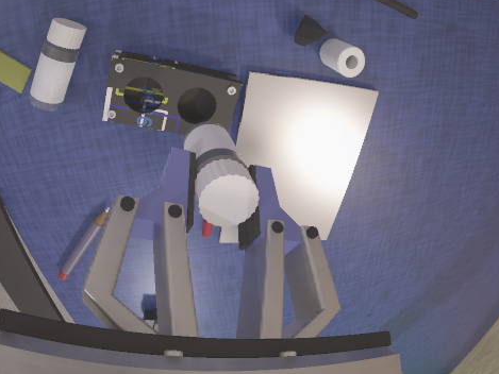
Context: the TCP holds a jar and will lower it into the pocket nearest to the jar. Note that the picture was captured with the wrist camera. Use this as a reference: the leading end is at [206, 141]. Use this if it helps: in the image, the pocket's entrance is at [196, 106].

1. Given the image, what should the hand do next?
Swing the jar's back end 3° left and 3° farther from the camera, pivoting on its leading end. Shift the jar 1.5 mm closer to the camera. Then guide it straight in.
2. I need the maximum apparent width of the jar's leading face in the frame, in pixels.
38 px
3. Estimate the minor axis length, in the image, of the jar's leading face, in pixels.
35 px
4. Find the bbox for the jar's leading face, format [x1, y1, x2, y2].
[187, 123, 224, 159]
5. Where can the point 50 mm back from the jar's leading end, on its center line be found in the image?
[227, 197]
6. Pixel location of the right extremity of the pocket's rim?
[215, 101]
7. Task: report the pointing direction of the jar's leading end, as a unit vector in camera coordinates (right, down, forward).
[-0.18, -0.46, 0.87]
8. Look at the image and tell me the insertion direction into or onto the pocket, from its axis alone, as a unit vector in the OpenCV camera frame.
[-0.15, -0.52, 0.84]
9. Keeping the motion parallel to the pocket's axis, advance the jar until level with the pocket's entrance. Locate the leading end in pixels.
[197, 108]
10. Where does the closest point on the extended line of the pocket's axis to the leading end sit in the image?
[205, 139]
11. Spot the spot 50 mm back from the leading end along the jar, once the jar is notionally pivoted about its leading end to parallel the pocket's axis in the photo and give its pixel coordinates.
[222, 205]
